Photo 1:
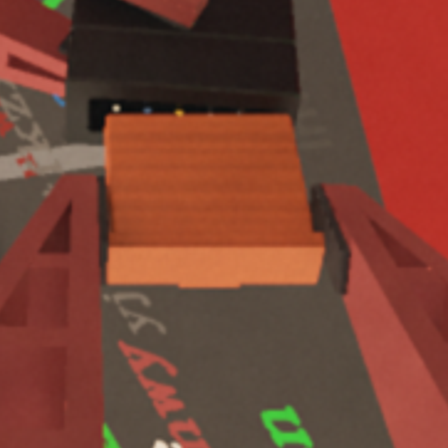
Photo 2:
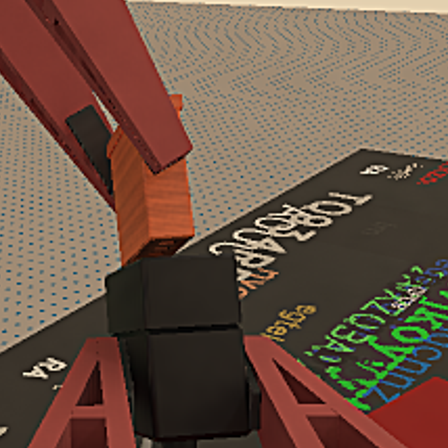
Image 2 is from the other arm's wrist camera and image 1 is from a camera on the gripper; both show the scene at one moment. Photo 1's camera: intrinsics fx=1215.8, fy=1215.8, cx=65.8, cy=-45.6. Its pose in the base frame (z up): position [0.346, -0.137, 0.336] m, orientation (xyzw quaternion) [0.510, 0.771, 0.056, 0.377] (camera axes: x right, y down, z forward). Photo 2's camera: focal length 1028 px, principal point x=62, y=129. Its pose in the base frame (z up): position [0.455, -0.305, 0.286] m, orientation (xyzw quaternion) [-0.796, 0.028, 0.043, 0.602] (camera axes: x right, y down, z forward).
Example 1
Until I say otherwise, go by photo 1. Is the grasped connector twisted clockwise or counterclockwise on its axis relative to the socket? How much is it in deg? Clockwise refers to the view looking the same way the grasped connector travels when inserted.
0 degrees
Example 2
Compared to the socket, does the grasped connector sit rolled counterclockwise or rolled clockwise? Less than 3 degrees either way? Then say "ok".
ok
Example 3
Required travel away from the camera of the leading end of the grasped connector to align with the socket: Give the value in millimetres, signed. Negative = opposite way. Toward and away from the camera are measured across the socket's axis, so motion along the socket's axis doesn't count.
0.4
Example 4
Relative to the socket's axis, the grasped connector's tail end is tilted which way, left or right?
right
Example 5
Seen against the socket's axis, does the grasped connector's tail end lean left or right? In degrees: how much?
5 degrees right
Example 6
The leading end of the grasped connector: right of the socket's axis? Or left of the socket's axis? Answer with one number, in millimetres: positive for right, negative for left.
2.3
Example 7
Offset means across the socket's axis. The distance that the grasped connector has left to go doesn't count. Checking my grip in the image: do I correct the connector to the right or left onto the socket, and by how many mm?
Left, 2.3 mm
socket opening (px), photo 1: x=178, y=121
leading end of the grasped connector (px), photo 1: x=196, y=130
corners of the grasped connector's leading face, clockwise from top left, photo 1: x=106, y=113, x=291, y=113, x=284, y=147, x=104, y=147
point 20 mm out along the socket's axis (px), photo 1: x=177, y=246
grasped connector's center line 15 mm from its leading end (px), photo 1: x=208, y=224
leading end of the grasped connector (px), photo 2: x=156, y=254
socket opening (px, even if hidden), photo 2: x=164, y=265
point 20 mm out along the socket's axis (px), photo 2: x=153, y=134
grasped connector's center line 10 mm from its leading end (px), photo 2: x=148, y=190
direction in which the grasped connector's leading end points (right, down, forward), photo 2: [0.08, 0.95, -0.30]
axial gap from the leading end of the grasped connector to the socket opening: 1.9 mm
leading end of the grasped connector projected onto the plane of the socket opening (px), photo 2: x=157, y=266
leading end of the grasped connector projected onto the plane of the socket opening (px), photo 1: x=196, y=119
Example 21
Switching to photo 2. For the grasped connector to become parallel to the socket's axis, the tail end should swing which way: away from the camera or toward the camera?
toward
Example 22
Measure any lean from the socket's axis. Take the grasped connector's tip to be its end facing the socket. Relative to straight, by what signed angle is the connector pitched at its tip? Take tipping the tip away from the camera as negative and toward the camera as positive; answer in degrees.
+5°
